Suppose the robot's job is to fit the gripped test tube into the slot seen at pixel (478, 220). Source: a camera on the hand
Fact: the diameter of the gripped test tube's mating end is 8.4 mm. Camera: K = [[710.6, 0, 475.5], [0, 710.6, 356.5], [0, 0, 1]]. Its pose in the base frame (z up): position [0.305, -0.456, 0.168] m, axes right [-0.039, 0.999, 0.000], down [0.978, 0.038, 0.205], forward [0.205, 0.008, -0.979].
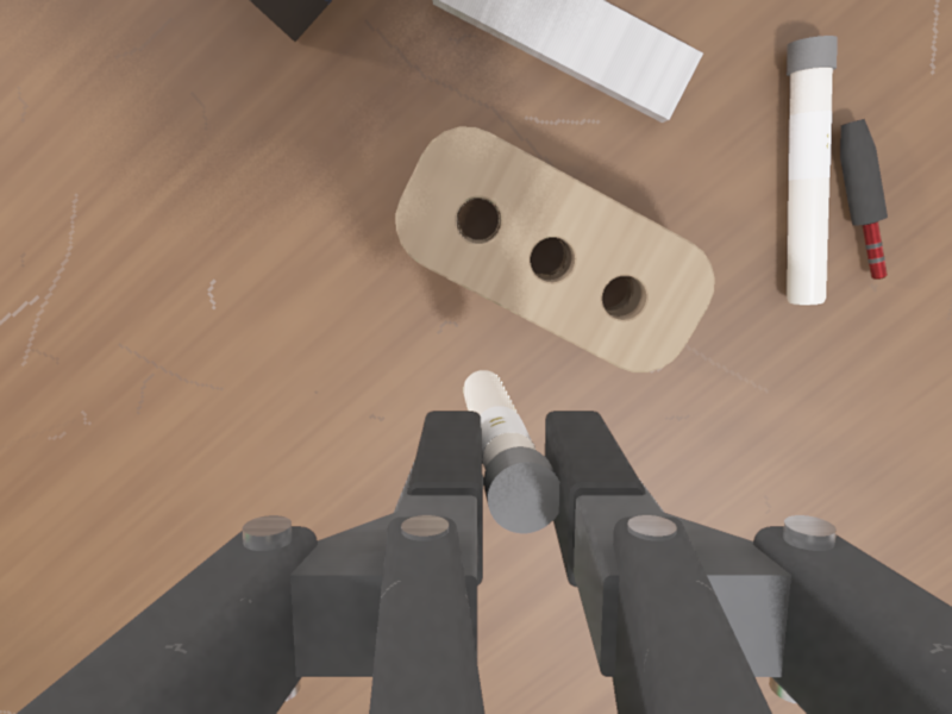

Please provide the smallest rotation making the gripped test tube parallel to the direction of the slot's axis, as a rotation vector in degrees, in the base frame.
[5, 0, 0]
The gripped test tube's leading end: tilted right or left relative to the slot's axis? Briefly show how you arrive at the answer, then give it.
Leading end at (482, 388)
50 mm back along its center line: (516, 475)
If it were straight, that would be at (486, 475)
The difference has a component of 30.5 px right
At about 6.99 px/mm, that's 30.5 / 6.99 = 4.4 mm
Its rear end leans asin(4.4 / 50) = 5° that way, so its leading end points left
=> Left
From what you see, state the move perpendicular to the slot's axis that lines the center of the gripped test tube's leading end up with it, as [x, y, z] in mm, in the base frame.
[-34.8, -2.2, 0.0]
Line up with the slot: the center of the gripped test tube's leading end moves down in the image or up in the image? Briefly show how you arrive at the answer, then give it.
Leading end at (482, 388), slot at (478, 220)
Gap along the axis ≈ 1.8 mm
Pushed straight in, it lands at (482, 386)
Its miss has a component of 165.5 px down in the image
Scale that way ≈ 4.75 px/mm
Offset = 165.5 / 4.75 = 34.8 mm
=> Up
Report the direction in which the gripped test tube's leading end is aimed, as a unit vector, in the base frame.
[0.00, -0.09, -1.00]
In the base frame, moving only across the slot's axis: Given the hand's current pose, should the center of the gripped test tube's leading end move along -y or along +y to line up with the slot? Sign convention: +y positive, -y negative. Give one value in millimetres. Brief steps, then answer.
Move right ≈ -0.8 mm, along [-0.04, 1.00, 0.00]
Move down in the image ≈ -34.9 mm, along [1.00, 0.04, 0.00]
y: -0.8 × 1.0 + -34.9 × 0.04 = -2.2 mm
=> -2.2
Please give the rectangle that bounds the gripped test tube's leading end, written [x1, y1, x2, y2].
[465, 371, 500, 405]
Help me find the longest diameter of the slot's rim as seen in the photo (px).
47
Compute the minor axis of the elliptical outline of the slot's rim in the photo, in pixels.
46
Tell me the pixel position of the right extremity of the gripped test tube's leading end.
(500, 388)
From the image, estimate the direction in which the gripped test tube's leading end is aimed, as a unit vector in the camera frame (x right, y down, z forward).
[-0.09, -0.21, 0.97]
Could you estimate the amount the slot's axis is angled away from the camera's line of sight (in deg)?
1
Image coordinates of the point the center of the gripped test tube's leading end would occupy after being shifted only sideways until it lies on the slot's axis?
(478, 221)
